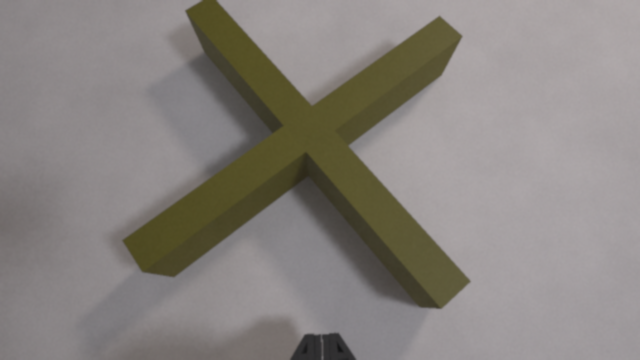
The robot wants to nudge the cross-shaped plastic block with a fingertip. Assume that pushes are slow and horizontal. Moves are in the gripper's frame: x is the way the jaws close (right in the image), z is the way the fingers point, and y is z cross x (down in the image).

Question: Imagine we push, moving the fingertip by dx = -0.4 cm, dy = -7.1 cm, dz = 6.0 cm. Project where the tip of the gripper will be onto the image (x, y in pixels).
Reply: (305, 115)

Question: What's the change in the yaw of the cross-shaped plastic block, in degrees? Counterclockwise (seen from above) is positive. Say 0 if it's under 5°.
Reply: 0

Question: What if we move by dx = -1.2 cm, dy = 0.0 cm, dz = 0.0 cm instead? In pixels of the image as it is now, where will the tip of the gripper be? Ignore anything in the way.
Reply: (289, 348)
